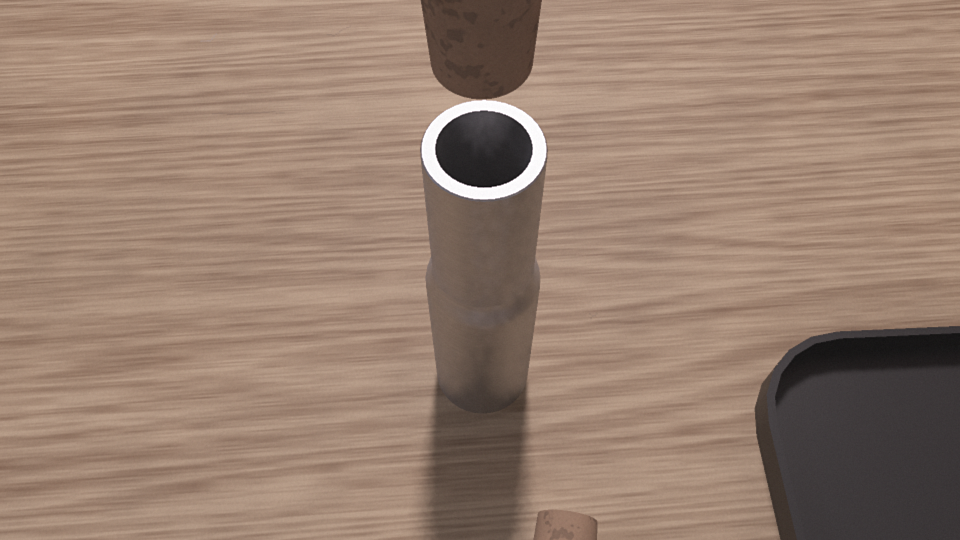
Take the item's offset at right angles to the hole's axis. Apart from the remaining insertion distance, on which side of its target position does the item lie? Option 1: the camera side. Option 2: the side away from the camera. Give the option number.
1
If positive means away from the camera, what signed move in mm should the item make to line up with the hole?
+5.3 mm
